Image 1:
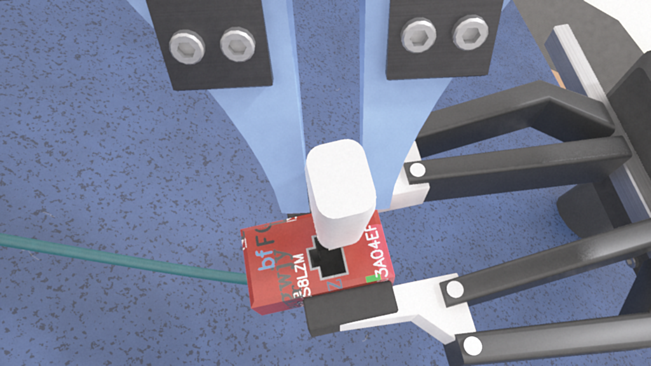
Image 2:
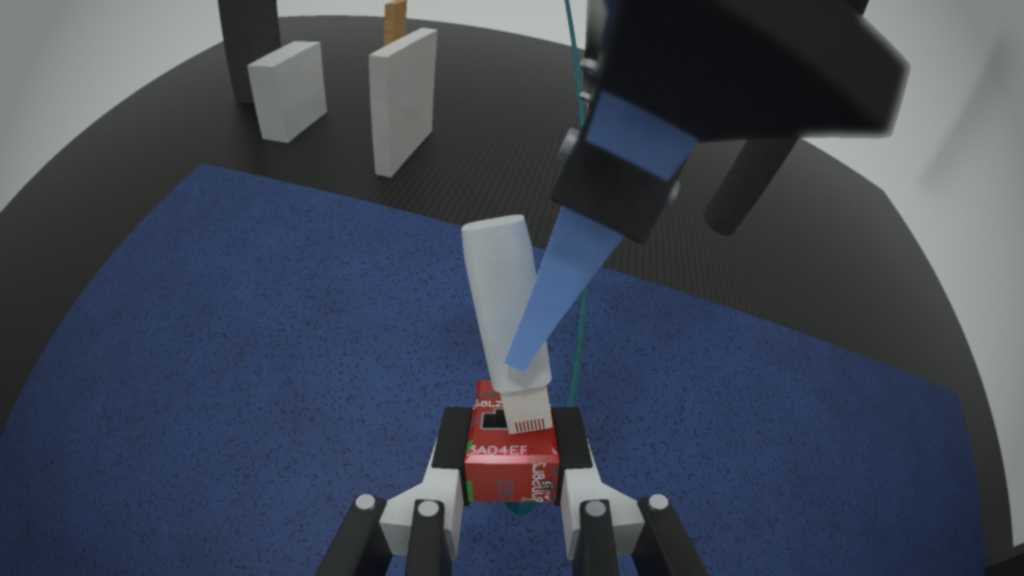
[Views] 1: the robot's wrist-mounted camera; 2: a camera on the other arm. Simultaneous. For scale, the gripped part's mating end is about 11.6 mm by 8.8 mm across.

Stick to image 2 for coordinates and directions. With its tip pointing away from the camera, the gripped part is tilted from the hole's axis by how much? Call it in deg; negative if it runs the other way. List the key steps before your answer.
If it were straight, the gripped part would be seen about 53° from end-on
It's seen about 50° from end-on
Its back end leans 53 - 50 = 3° closer to the camera, so its tip points farther from the camera
=> +3

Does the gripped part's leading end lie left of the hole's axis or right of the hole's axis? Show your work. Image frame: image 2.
Tip at [530, 423], hole at [504, 420]
Gap along the axis ≈ 1.2 mm
Pushed straight in, it lands at [530, 427]
Its miss has a component of 25.8 px right
Scale that way ≈ 3.62 px/mm
Offset = 25.8 / 3.62 = 7.1 mm
=> Right

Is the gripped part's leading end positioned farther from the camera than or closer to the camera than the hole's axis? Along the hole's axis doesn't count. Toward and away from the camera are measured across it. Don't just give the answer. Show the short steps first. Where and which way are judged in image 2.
Image 2: tip at [530, 423], hole at [504, 420]
Image 1: tip at [334, 227], hole at [329, 254]
Let g be the gap along the axis, d the offset away from image 2's camera, and s the offset to the right in image 2
s ≈ 7.1 mm
In image 2 it looks -0.9 mm out along the axis: 0.81 g + 0.59 d - 0.02 s = -0.9
In image 1 it looks 3.6 mm across the axis (right is positive): -0.99 d + 0.1 s = 3.6
Solving: g = 1.2 mm, d = -2.9 mm
=> Closer

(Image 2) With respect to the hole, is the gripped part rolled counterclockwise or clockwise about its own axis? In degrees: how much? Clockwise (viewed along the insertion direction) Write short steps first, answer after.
Across its tip, its midline runs from [509, 427] to [551, 420]
Matched to the hole, that would run from [509, 426] to [551, 420]
So it's rolled about 2° counterclockwise
=> 2 degrees counterclockwise
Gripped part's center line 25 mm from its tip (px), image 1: [336, 211]
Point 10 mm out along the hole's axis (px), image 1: [326, 245]
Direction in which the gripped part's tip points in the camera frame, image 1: [0.00, 0.25, 0.97]
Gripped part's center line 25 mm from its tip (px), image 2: [515, 344]
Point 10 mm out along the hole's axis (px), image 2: [504, 391]
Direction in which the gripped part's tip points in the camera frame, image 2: [0.16, 0.93, 0.33]
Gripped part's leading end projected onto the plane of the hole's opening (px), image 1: [335, 228]
